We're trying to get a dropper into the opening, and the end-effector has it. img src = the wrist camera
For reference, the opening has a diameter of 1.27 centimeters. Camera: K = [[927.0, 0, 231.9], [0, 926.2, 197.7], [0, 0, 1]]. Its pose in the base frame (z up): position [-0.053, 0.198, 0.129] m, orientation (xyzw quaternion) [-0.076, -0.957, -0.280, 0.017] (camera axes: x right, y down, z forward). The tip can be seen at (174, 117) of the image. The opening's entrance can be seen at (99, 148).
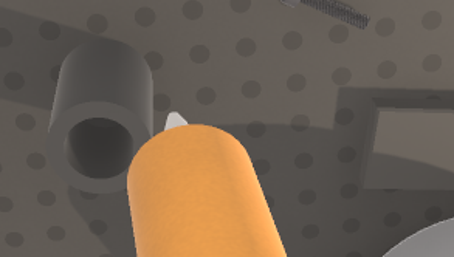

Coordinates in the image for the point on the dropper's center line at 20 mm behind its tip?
(189, 176)
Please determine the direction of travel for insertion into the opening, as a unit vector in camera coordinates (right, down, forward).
[-0.07, -0.53, 0.84]
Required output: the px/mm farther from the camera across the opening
4.8
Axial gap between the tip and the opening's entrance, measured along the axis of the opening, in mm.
5 mm
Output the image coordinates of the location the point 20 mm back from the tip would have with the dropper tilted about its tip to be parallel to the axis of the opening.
(176, 177)
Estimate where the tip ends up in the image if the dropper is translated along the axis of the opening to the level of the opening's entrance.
(173, 105)
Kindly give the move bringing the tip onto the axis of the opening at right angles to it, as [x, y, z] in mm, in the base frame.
[14.6, 6.2, 0.0]
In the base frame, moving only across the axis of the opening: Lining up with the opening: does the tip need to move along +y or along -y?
+y
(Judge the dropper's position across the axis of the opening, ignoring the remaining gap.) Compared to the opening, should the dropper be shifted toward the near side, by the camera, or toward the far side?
Toward the far side, 9 mm.
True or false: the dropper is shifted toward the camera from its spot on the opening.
True
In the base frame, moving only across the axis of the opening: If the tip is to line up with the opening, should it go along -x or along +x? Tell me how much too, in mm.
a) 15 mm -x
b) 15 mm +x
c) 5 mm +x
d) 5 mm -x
b
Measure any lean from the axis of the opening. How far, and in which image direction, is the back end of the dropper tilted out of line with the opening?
6° to the right
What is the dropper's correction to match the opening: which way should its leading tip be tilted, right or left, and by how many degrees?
Right, 6 degrees
